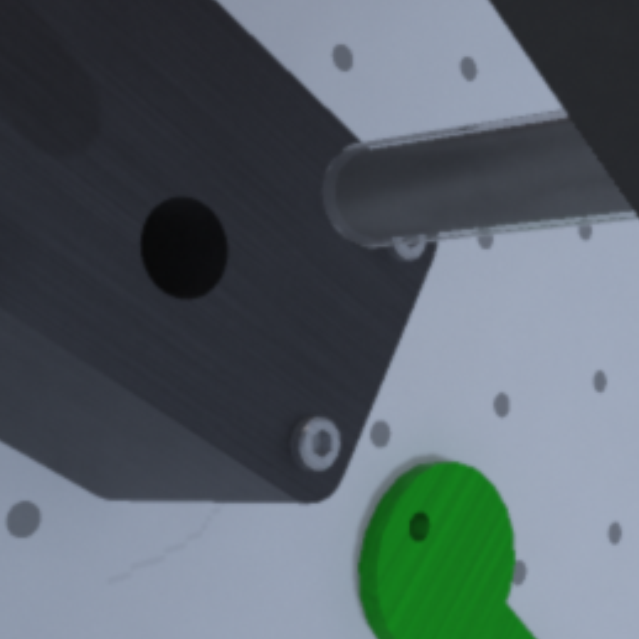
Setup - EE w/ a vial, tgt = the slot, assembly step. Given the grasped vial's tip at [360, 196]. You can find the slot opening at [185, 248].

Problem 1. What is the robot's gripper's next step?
Swing the vial's rear end 2.8° away from the camera, pivoting on its tip. Move the vial 2 mm down in the image and 4 mm away from the camera. Then guide it straight in.
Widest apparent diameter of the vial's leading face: 95 px
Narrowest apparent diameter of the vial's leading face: 72 px
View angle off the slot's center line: 38.6°
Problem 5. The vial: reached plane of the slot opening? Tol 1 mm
No
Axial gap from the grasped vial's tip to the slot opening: 26 mm
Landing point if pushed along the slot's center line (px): [140, 225]
